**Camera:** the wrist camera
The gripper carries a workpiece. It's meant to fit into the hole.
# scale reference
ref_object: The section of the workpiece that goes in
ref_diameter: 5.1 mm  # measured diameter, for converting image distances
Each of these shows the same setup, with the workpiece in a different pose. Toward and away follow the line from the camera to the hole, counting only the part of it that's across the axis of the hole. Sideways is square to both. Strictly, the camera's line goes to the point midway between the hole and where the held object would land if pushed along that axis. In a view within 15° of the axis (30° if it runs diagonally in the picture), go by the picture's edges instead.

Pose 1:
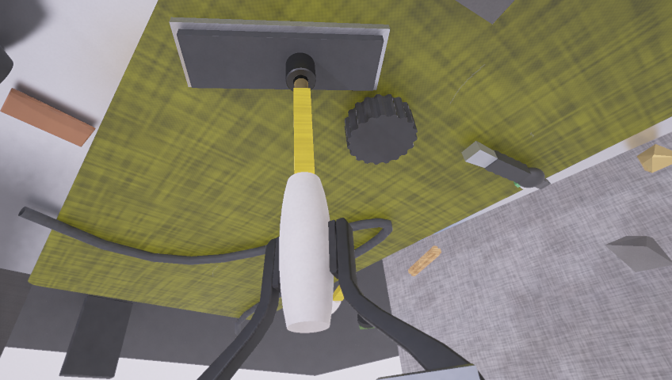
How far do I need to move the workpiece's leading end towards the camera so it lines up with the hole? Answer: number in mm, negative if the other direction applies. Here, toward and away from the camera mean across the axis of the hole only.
+0.2
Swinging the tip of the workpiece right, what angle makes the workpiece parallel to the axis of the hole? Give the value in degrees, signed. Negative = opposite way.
-0.4
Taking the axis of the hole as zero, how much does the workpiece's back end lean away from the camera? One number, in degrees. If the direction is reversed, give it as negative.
+0.5
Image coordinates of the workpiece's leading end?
(301, 83)
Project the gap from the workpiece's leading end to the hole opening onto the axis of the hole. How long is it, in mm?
1.0 mm

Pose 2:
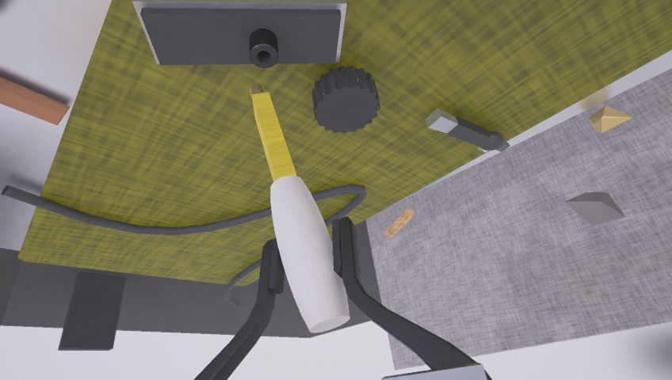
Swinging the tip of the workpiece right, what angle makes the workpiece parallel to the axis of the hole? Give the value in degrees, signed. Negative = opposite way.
+10.3
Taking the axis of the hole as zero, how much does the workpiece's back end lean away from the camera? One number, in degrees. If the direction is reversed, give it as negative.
-5.5
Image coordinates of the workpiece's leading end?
(256, 89)
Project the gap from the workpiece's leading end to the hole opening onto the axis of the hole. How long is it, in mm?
17.5 mm

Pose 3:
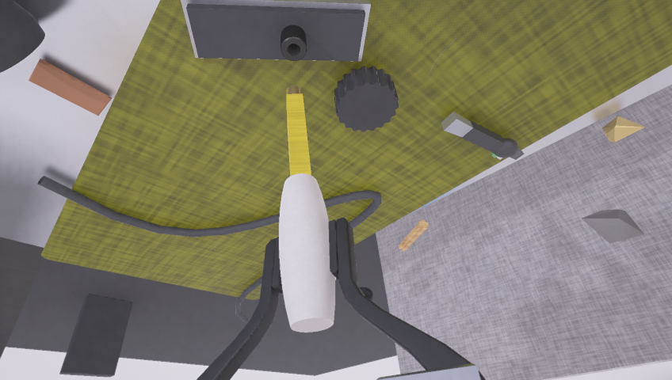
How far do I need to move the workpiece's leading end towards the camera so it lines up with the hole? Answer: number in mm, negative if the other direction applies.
-1.2
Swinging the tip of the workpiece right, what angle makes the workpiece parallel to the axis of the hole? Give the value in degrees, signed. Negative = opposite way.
+1.9
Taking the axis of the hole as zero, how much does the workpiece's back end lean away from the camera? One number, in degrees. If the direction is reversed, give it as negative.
-2.1
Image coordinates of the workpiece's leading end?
(293, 90)
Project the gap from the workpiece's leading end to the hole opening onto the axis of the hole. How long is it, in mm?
28.8 mm

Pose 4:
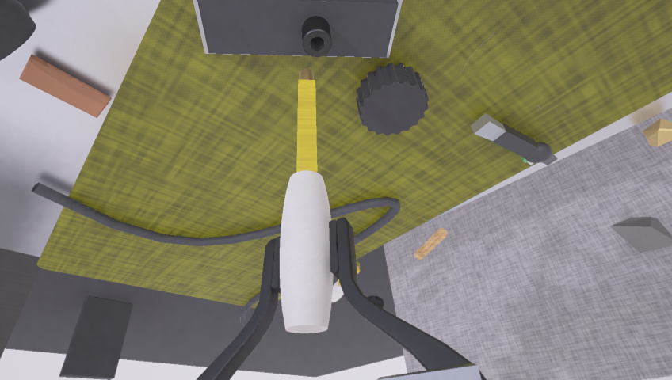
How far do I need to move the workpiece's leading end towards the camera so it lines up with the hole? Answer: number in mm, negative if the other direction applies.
+2.3
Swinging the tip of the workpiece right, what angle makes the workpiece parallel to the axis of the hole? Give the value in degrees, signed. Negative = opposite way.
-2.5
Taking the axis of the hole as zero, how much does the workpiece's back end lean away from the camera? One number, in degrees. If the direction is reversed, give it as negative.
+4.6
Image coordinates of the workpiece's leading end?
(306, 74)
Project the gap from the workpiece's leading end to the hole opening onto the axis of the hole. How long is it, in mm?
14.5 mm

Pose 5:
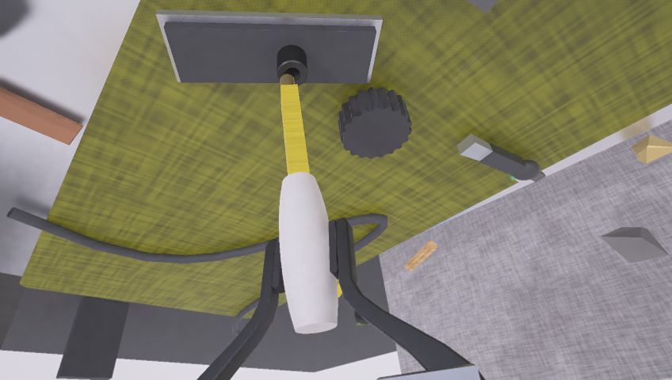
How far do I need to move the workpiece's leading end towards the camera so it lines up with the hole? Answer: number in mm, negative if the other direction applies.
+1.2
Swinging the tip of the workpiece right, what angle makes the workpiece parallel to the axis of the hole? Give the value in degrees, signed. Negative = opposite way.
+3.0
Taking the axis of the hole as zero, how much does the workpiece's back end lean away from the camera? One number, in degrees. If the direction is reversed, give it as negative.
+2.1
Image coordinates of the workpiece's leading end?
(287, 79)
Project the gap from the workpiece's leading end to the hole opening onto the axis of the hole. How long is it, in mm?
1.3 mm

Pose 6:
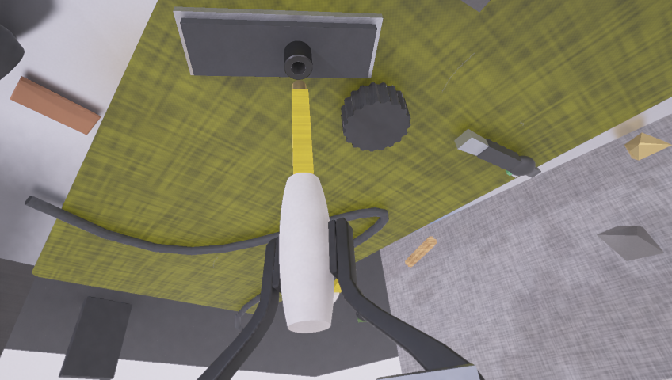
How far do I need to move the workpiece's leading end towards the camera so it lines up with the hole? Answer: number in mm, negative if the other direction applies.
0.0
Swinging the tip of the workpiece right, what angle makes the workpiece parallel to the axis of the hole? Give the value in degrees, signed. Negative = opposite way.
0.0
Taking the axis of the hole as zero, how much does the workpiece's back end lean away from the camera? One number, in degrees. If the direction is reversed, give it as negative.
0.0
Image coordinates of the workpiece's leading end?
(299, 85)
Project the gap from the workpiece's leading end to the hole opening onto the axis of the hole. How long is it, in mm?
10.7 mm

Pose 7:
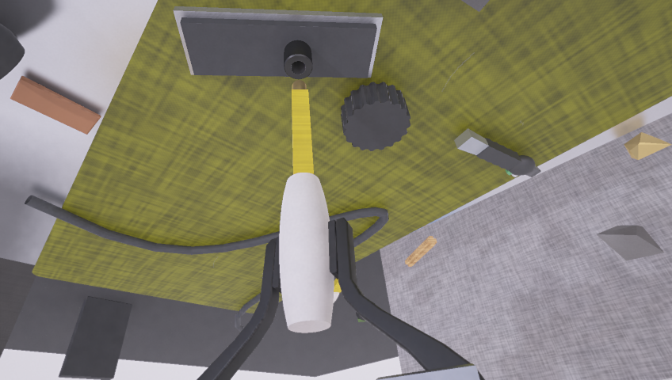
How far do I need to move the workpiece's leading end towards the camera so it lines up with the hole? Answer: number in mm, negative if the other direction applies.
0.0
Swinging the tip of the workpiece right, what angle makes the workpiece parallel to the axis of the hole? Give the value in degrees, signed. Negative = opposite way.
0.0
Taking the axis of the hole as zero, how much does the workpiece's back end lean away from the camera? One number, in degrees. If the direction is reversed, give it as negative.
0.0
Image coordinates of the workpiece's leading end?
(299, 85)
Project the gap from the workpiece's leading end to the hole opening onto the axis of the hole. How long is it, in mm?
11.0 mm

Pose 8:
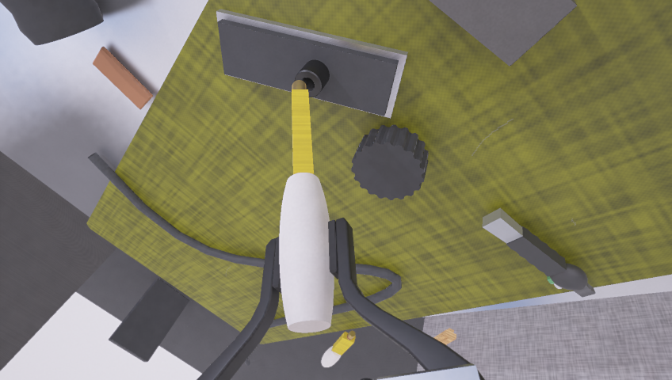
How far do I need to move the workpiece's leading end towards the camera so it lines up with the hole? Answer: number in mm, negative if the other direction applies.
-1.0
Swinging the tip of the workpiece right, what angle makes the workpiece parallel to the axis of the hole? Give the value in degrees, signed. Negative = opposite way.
+24.1
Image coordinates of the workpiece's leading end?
(299, 85)
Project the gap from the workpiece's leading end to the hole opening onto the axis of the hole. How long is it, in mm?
5.6 mm
